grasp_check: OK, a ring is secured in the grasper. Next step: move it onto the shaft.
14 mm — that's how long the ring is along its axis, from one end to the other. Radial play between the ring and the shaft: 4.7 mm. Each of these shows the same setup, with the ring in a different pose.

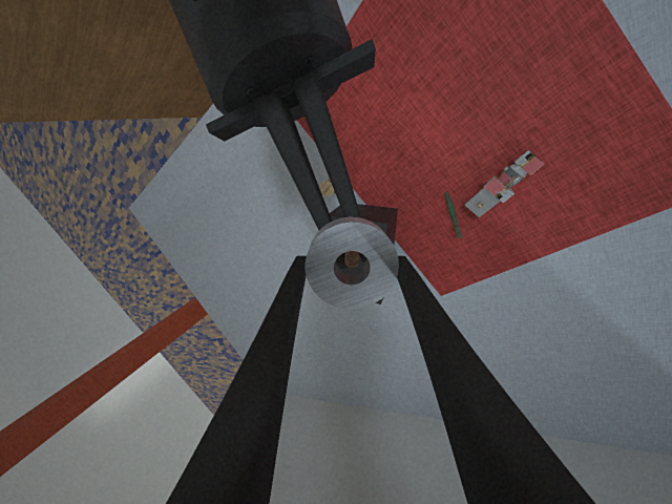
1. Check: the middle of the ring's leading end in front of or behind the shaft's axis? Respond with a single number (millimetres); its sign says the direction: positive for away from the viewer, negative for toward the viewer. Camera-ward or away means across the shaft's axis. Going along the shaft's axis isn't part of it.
-2.7

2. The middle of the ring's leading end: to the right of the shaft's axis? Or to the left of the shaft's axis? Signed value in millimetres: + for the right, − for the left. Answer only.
-1.0

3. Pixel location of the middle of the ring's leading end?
[350, 258]

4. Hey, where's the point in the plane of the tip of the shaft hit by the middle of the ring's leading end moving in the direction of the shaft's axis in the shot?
[350, 256]

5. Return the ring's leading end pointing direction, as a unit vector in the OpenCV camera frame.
[0.00, -0.32, 0.95]

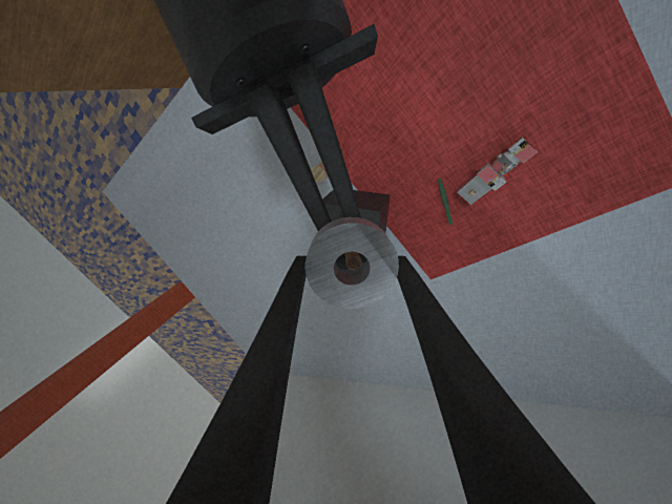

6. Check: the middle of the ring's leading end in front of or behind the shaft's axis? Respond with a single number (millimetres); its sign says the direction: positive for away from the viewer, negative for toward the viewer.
-4.4

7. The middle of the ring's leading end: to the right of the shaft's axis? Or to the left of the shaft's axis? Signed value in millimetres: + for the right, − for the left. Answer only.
-1.2

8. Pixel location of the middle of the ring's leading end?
[350, 258]

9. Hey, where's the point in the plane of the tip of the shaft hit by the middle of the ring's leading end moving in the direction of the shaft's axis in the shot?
[350, 256]

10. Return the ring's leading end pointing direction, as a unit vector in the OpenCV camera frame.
[0.01, -0.34, 0.94]

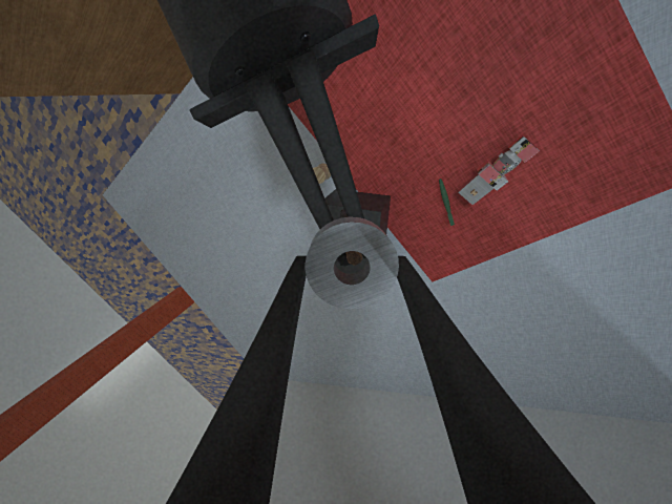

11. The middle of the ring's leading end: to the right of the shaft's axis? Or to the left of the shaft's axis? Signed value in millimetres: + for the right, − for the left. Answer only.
-2.3

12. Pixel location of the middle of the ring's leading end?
[350, 258]

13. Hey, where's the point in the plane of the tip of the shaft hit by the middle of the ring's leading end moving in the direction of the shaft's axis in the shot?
[350, 258]

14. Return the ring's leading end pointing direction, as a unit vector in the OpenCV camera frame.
[0.00, -0.32, 0.95]

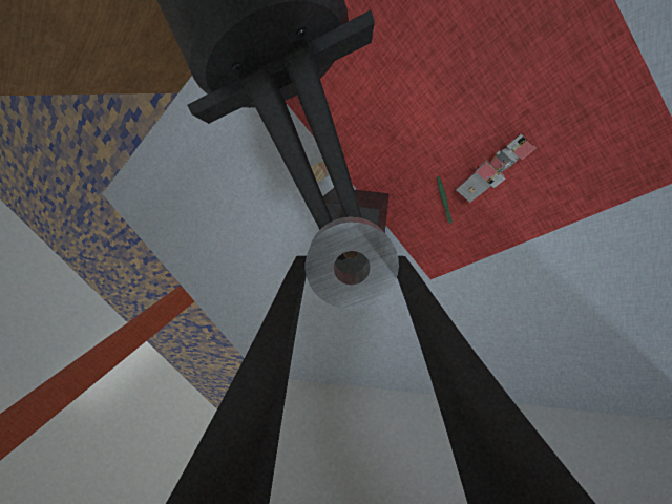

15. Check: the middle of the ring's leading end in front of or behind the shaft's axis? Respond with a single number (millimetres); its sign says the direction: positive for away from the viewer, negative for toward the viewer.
+2.7

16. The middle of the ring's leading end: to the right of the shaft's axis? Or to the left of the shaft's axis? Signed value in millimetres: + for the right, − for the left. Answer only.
-0.8

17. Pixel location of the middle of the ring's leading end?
[350, 258]

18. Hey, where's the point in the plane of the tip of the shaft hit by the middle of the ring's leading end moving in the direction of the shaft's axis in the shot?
[350, 257]

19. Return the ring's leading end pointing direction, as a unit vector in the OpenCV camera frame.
[0.00, -0.32, 0.95]

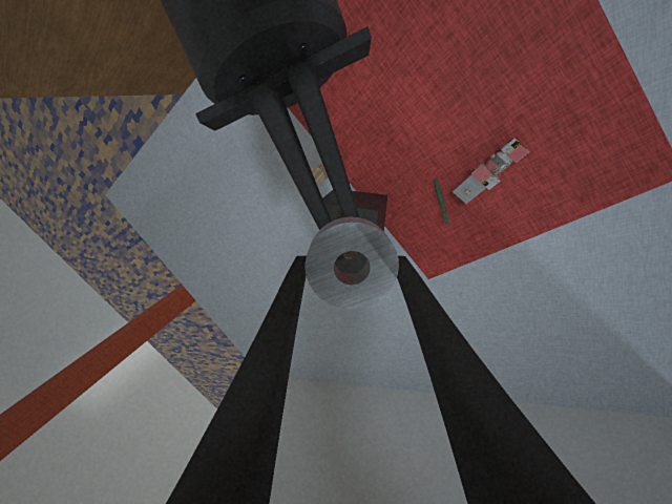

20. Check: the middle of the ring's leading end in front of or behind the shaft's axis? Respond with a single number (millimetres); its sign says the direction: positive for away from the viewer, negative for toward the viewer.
0.0

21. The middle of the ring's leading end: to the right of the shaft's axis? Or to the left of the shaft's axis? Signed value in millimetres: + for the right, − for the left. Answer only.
0.0

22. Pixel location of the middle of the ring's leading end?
[350, 258]

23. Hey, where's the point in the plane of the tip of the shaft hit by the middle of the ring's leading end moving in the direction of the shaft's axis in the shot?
[349, 252]

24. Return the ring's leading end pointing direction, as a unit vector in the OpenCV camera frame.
[0.00, -0.32, 0.95]

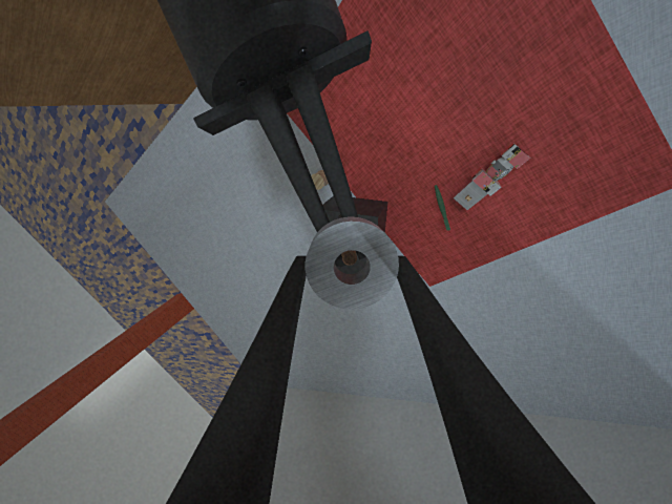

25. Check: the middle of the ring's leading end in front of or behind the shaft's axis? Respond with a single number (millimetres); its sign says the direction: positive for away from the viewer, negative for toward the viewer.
-1.7

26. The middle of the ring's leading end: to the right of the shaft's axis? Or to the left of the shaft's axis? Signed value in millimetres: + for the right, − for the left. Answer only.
+0.3

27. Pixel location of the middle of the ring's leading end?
[350, 258]

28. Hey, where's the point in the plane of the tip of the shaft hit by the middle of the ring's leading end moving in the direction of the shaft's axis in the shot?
[349, 256]

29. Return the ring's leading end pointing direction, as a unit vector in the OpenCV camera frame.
[0.00, -0.29, 0.96]

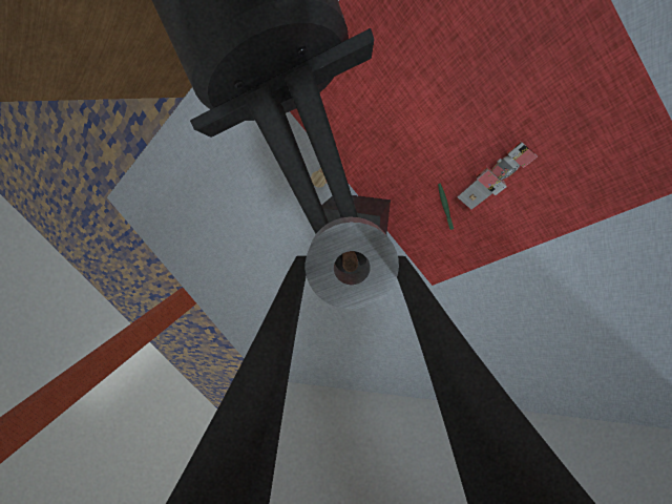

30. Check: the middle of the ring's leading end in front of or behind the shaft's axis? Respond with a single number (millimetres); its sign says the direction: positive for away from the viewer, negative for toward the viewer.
-4.4

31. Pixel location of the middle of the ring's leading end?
[350, 258]

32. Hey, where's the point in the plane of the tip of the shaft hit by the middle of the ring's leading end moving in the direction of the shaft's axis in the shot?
[350, 257]

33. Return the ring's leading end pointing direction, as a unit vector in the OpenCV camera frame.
[0.00, -0.32, 0.95]

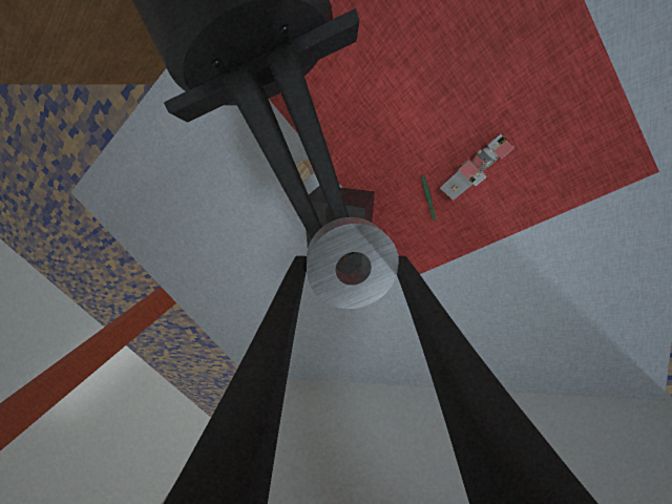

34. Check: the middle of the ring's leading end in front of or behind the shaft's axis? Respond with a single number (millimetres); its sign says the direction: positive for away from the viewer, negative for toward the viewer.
+2.7

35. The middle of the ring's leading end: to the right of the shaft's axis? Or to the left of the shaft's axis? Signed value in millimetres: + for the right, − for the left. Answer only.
+4.4

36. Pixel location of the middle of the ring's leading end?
[348, 258]

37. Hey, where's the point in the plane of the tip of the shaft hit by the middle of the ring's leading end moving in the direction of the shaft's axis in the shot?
[348, 257]

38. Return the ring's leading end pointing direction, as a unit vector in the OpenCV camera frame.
[-0.13, -0.35, 0.93]
